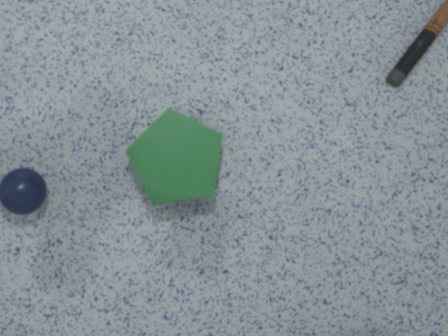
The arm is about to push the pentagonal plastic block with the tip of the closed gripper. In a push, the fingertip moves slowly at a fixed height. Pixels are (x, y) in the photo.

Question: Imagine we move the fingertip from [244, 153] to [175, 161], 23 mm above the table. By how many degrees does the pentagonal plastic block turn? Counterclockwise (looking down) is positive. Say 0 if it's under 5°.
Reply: 0
